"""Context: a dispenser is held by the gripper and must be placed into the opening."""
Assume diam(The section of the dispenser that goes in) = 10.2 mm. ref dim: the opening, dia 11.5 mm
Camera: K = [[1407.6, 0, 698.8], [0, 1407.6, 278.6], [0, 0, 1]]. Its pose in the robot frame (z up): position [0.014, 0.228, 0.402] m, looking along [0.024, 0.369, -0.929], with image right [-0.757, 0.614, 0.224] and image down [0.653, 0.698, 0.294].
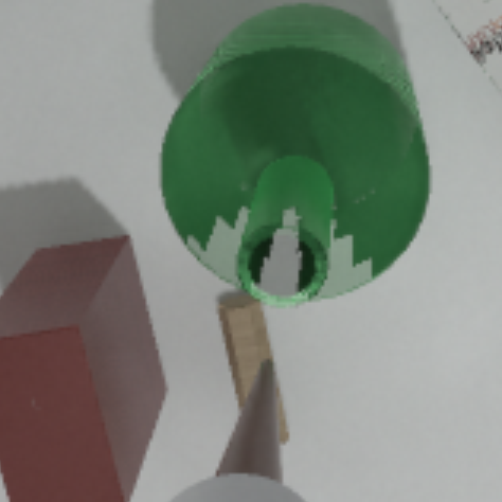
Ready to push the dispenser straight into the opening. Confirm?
Yes. It's lined up and straight, so push it straight in.

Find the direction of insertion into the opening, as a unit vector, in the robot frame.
[0.00, 0.00, -1.00]

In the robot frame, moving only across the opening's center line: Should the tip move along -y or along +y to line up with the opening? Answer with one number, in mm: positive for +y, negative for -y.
-0.4

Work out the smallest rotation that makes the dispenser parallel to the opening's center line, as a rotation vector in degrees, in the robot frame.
[0, 0, 0]

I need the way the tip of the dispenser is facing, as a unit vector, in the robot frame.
[0.00, -0.01, -1.00]

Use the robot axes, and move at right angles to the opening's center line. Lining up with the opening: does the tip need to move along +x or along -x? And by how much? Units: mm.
0.2 mm +x
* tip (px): (267, 366)
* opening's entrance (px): (282, 266)
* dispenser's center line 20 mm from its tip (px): (258, 420)
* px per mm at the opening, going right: 5.9
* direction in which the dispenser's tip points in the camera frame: [-0.23, -0.30, 0.93]
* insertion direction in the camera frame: [-0.22, -0.29, 0.93]
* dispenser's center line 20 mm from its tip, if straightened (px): (258, 419)
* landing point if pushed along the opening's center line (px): (284, 267)
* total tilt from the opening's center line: 0°
